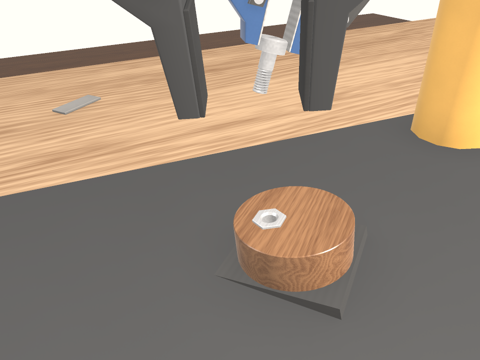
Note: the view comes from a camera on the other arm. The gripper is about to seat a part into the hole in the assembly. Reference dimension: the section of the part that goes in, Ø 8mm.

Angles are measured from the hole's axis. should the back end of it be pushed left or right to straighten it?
left
